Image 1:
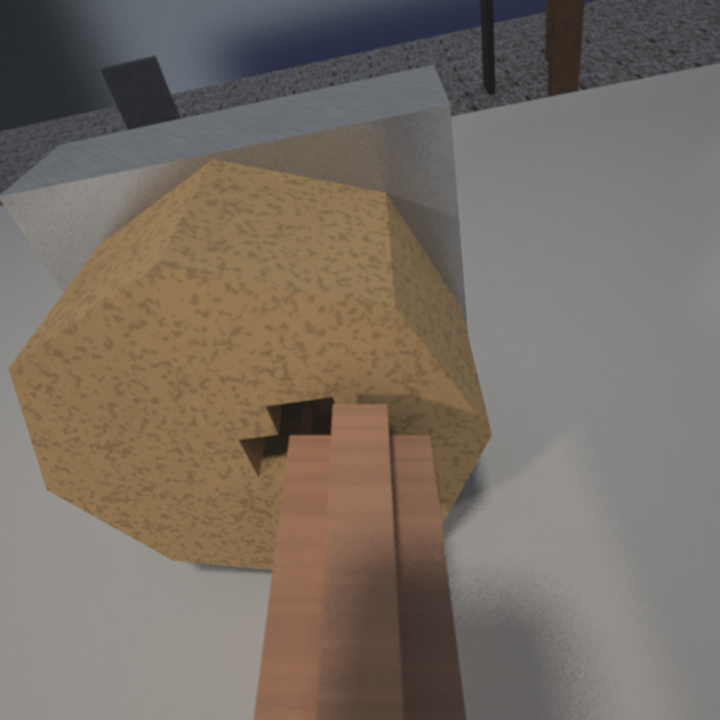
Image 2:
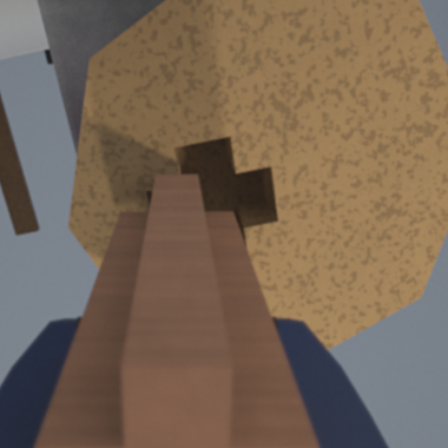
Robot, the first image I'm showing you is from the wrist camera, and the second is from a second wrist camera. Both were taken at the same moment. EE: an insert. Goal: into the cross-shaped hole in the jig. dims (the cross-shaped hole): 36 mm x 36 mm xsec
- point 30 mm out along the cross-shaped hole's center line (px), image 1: (309, 566)
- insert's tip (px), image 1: (359, 451)
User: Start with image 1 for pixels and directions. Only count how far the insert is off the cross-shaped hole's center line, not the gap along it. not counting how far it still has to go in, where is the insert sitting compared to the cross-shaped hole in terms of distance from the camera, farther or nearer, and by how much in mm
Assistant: nearer, 6.6 mm
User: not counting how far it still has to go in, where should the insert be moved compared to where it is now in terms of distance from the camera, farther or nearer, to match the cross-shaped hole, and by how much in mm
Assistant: farther, 6.6 mm
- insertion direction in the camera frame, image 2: [0.00, -0.44, 0.90]
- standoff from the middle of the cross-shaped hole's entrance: 0.0051 m
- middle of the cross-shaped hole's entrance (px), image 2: (212, 206)
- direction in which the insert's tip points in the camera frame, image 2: [0.00, -0.44, 0.90]
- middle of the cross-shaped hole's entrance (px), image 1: (318, 451)
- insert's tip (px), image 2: (176, 232)
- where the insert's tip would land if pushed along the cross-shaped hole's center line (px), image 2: (176, 227)
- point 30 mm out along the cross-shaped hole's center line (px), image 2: (219, 232)
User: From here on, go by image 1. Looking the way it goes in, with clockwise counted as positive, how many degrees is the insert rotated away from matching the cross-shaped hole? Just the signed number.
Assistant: +11
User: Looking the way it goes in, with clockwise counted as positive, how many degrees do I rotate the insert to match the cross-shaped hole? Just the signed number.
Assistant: -11
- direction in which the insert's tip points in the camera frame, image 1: [0.00, -0.66, 0.75]
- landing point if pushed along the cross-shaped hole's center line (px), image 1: (359, 434)
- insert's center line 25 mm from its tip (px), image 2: (176, 257)
